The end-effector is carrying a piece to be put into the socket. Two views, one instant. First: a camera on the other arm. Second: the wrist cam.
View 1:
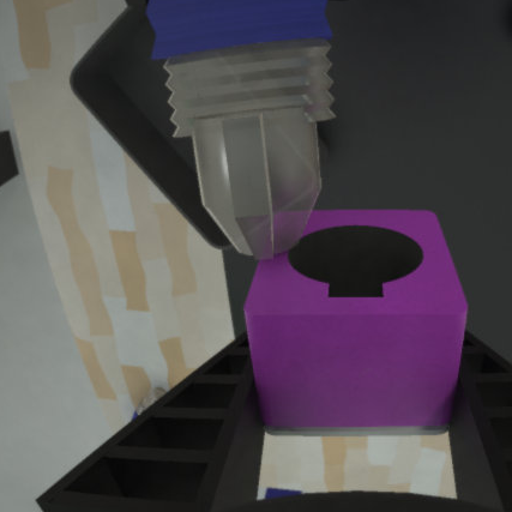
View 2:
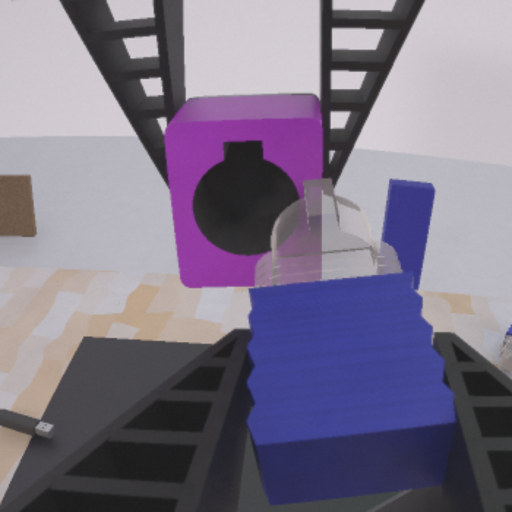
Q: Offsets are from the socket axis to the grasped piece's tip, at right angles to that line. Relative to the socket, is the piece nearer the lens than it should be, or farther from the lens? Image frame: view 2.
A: Farther
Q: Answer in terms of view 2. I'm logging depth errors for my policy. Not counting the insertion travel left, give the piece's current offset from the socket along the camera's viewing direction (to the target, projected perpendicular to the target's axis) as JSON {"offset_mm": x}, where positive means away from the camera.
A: {"offset_mm": 1}
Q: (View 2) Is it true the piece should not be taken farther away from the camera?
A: Yes
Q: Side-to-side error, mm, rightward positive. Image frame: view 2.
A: 19 mm
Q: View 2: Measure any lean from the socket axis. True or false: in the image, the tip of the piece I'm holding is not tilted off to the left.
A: False
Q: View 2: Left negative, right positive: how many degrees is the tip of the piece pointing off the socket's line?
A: -3°
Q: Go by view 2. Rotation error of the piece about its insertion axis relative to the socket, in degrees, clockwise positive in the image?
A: -4
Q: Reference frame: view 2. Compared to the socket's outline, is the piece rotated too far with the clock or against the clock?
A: against
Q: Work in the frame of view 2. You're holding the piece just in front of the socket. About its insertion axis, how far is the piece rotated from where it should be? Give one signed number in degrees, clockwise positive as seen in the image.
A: -4°
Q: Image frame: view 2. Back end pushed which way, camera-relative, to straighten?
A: Toward the camera.
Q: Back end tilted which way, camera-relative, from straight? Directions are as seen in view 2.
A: Away from the camera.
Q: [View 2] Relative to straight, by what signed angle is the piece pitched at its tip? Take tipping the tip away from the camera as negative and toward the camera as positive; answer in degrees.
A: +5°
